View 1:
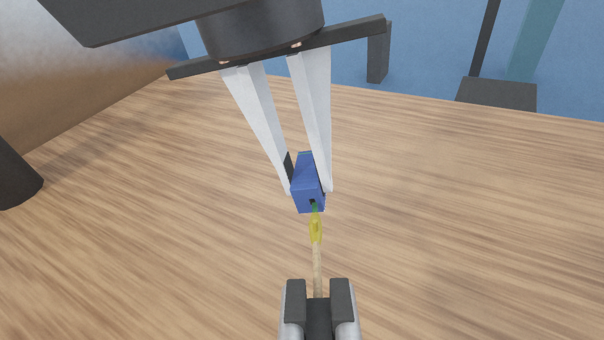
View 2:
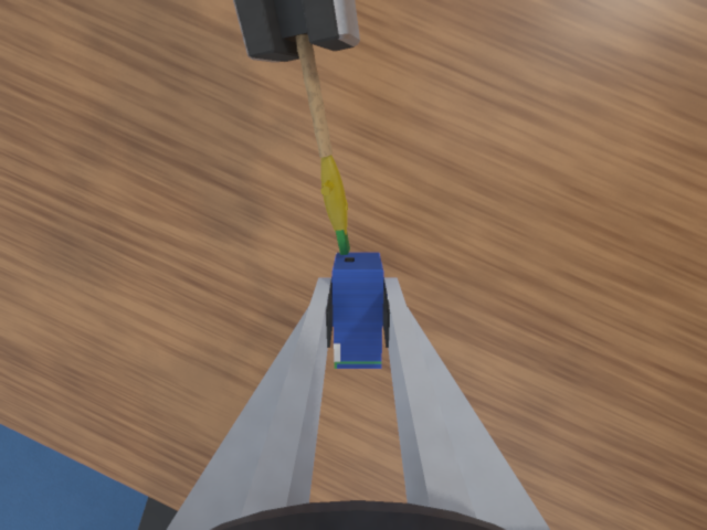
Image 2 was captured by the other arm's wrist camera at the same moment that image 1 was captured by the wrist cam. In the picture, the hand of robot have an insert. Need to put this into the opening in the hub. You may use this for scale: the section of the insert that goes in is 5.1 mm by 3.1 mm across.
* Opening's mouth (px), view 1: [312, 201]
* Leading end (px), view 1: [314, 205]
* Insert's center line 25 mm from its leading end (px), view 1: [315, 233]
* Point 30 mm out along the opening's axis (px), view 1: [306, 242]
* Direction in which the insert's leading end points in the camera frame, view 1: [0.01, -0.48, 0.88]
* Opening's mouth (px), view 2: [349, 259]
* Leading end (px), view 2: [345, 252]
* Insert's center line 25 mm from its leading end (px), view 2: [332, 185]
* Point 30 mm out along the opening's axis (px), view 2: [348, 176]
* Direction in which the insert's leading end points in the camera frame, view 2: [0.16, 0.89, 0.43]
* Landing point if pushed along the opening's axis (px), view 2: [345, 259]
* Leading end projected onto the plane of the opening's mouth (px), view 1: [315, 202]

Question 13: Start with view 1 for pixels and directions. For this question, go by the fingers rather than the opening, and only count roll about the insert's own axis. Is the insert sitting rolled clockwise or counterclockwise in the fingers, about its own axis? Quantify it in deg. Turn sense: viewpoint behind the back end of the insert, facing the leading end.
Unclear from this view: probably between 18 degrees clockwise and 23 degrees counterclockwise. I'd look again from closer, or from another side.

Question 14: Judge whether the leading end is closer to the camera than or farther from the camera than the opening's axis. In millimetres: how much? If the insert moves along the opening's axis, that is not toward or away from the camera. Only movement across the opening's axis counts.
0 mm

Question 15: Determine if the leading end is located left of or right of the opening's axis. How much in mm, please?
2 mm right

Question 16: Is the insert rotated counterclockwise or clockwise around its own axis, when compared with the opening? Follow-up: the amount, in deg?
Unclear from this view: somewhere between 37 degrees clockwise and 4 degrees counterclockwise. I'd look again from closer, or from another side.

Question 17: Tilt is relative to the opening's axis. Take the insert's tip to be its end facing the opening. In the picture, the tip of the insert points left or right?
left

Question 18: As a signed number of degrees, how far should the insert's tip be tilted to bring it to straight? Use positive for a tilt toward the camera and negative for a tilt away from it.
+12°
